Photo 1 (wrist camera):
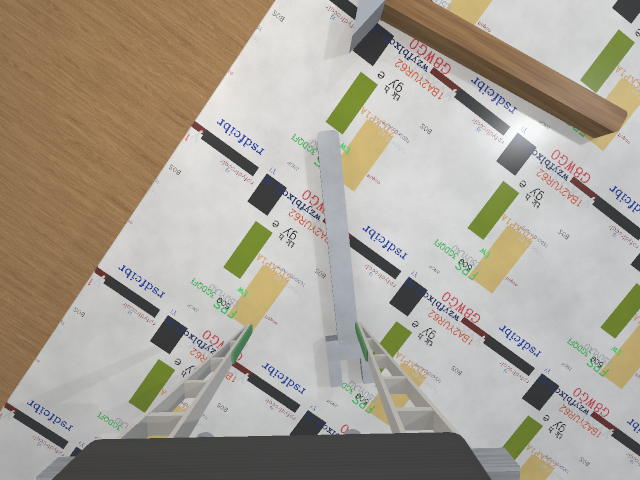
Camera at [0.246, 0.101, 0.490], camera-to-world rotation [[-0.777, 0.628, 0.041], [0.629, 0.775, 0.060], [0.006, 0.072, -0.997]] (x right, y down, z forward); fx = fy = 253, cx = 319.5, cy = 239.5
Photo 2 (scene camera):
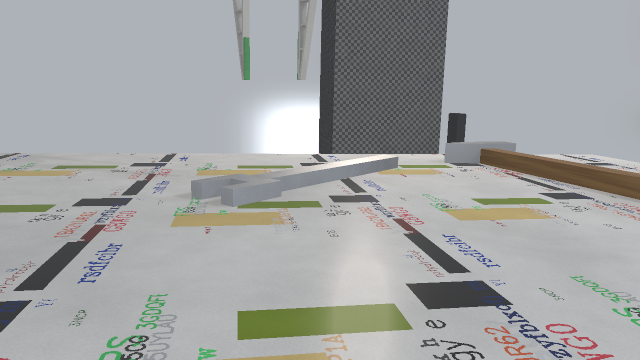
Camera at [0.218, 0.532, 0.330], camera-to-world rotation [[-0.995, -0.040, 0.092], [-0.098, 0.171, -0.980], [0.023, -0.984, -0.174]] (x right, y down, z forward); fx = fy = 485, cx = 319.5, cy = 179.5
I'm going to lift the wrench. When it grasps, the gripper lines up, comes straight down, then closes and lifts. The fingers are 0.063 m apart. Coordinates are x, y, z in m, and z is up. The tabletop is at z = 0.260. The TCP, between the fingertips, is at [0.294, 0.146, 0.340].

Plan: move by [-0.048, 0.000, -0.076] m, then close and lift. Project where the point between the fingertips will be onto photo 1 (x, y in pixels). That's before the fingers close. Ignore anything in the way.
[349, 260]

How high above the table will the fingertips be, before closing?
0.003 m

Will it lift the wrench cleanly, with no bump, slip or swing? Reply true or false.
true
